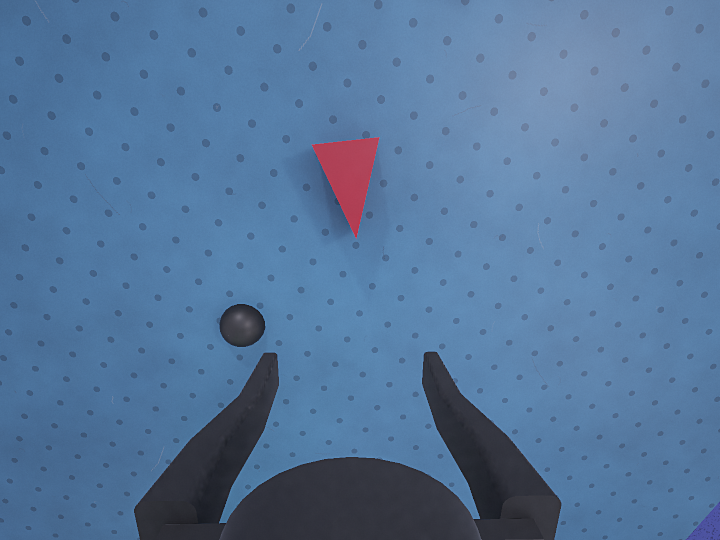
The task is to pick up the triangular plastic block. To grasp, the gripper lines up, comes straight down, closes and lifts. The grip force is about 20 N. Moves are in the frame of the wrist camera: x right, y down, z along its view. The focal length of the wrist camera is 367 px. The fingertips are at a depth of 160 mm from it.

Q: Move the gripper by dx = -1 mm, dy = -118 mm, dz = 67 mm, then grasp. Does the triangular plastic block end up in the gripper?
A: Yes

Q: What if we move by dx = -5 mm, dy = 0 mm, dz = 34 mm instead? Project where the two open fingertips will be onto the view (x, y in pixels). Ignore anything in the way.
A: (283, 352) and (402, 351)

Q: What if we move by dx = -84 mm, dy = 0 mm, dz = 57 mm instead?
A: (157, 343) and (264, 343)

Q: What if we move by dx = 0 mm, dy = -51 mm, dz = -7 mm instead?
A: (274, 252) and (425, 253)

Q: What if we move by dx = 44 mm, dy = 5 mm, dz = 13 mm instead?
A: (377, 374) and (510, 373)

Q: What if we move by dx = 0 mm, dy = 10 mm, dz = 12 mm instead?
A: (283, 385) and (418, 384)

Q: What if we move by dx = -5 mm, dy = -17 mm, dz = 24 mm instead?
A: (279, 323) and (405, 323)

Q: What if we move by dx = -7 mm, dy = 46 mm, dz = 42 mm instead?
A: (282, 432) and (396, 431)

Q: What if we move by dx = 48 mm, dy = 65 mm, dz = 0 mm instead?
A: (388, 520) and (531, 517)
